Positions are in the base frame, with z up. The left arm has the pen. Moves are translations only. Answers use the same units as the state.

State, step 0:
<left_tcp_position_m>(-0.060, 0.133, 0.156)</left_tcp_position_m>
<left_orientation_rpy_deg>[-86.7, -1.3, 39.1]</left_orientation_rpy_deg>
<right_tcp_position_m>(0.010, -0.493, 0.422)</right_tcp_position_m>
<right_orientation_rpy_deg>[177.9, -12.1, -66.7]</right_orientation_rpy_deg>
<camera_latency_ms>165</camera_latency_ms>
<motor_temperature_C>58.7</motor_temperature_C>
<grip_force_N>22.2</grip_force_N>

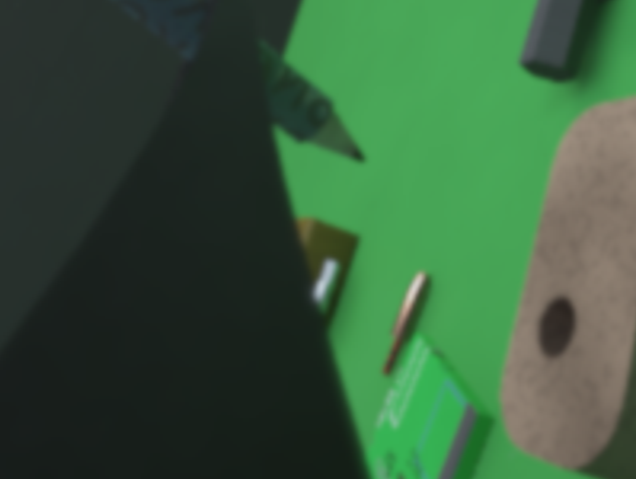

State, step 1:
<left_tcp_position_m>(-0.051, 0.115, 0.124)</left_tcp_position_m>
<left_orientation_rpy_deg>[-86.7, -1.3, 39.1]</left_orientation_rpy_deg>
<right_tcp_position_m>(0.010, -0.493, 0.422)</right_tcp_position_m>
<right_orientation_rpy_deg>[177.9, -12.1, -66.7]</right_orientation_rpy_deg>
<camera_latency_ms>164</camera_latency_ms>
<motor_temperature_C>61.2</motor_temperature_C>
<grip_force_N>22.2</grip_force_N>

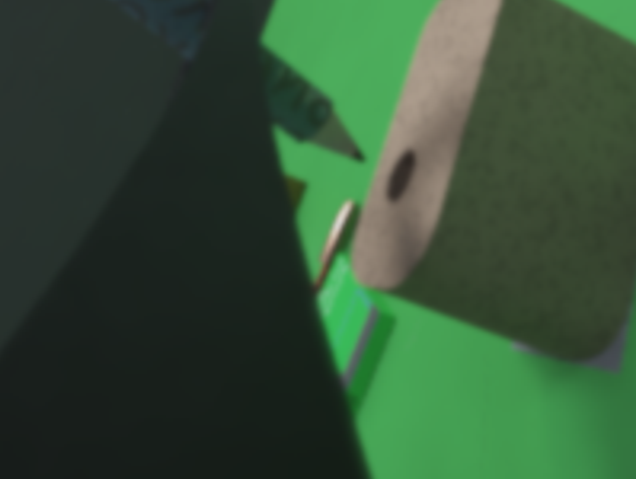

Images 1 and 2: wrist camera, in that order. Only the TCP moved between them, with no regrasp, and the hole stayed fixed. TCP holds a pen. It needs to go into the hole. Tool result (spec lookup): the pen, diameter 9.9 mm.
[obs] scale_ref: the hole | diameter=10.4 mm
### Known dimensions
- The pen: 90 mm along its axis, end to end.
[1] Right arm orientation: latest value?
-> [177.9, -12.1, -66.7]
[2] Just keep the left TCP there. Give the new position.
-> (-0.051, 0.115, 0.124)
